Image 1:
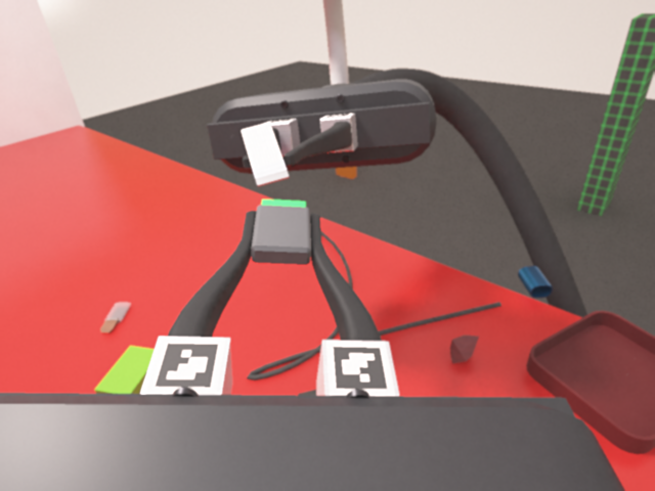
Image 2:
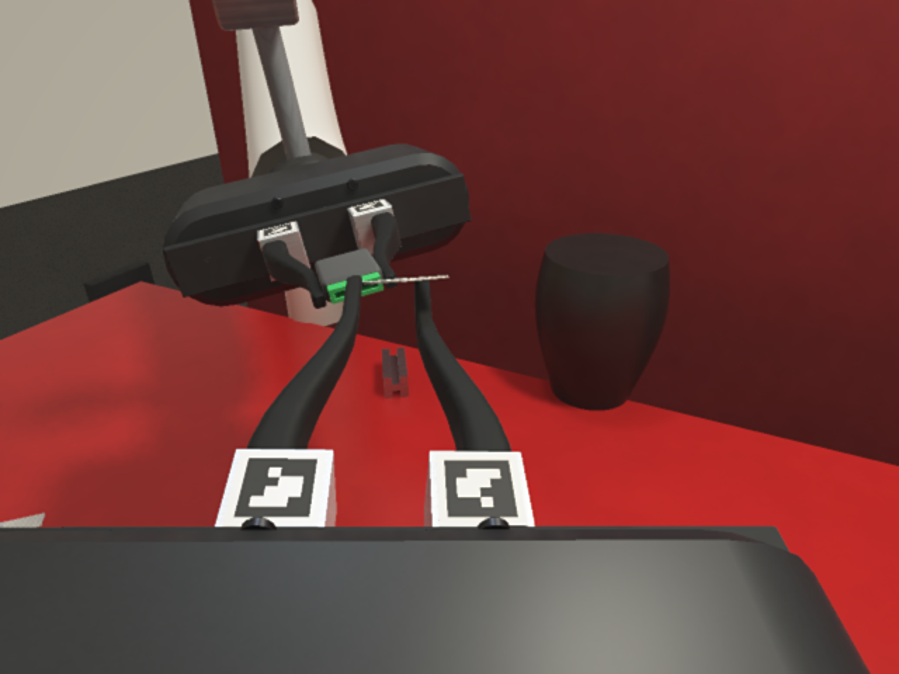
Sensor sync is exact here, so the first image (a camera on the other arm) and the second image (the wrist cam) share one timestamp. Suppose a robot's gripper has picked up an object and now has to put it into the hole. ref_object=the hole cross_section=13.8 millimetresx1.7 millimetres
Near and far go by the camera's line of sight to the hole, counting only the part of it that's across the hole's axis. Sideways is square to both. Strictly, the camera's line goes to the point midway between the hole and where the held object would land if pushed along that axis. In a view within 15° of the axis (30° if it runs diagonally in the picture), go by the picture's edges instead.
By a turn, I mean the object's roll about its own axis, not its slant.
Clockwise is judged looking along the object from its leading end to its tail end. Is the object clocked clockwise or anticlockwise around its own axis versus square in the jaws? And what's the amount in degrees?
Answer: clockwise, 8°
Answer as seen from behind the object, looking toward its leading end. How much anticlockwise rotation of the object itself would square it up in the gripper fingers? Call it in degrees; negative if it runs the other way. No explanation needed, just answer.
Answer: -8
